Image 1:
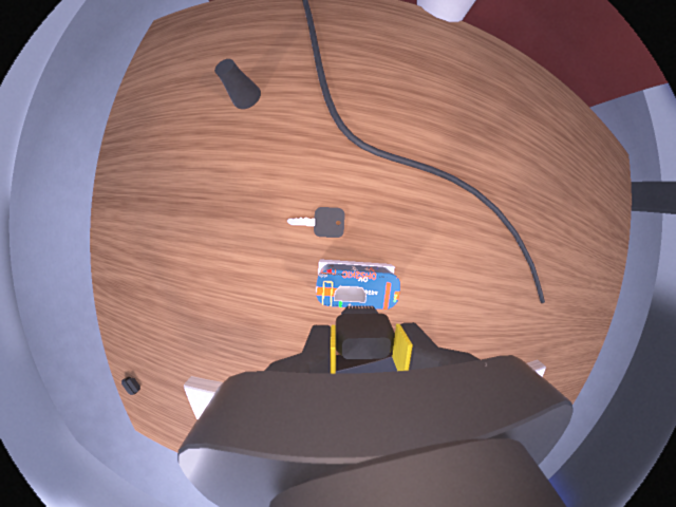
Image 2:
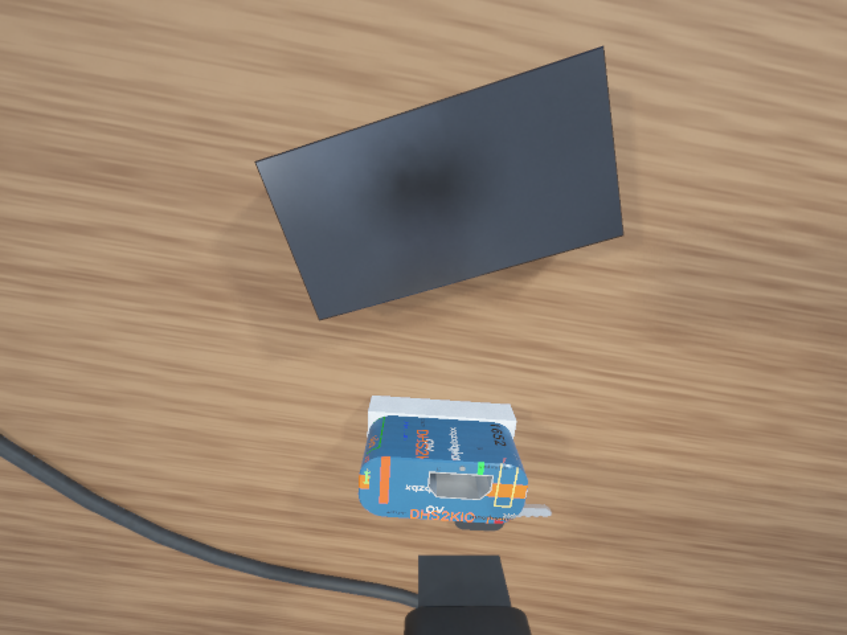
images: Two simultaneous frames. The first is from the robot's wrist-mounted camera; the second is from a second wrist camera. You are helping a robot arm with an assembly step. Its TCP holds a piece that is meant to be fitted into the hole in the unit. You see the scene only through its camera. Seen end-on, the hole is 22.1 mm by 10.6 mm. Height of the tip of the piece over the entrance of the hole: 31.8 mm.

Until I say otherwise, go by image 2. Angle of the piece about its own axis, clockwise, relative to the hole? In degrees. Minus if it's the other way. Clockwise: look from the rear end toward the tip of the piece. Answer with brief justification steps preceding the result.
Across its tip, its midline runs from [418, 569] to [498, 569]
Matched to the hole, that would run from [418, 567] to [497, 571]
So it's rolled about 4° counterclockwise
=> -4

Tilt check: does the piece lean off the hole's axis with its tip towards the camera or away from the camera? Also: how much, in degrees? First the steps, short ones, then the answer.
Tip at [458, 569]
10 mm back along its center line: [462, 606]
If it were straight, that would be at [461, 608]
The difference has a component of 1.8 px towards the camera
At about 2.74 px/mm, that's 1.8 / 2.74 = 0.7 mm
Its rear end leans asin(0.7 / 10) = 4° that way, so its tip points away from the camera
=> Away, 4°

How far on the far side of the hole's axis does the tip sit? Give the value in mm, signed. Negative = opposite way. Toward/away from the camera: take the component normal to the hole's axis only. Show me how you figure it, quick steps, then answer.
Image 2: tip at [458, 569], hole at [459, 486]
Image 1: tip at [359, 313], hole at [350, 294]
Let g be the gap along the axis, d the offset away from image 2's camera, and s the offset to the right in image 2
s ≈ -3.3 mm
In image 2 it looks 20.5 mm out along the axis: 0.7 g + 0.71 d + 0.01 s = 20.5
In image 1 it looks 12.5 mm out along the axis: 0.31 g - 0.95 d - 0.09 s = 12.5
Solving: g = 31.8 mm, d = -2.5 mm
=> -2.5
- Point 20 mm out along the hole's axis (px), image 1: [352, 303]
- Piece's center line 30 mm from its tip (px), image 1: [364, 340]
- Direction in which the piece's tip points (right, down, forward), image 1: [0.01, -0.23, 0.97]
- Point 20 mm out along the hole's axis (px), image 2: [466, 536]
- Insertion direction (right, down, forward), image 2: [0.01, -0.33, 0.94]
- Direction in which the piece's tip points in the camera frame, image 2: [-0.01, -0.26, 0.96]
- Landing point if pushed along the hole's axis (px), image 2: [450, 481]
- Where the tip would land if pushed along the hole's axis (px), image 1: [355, 297]
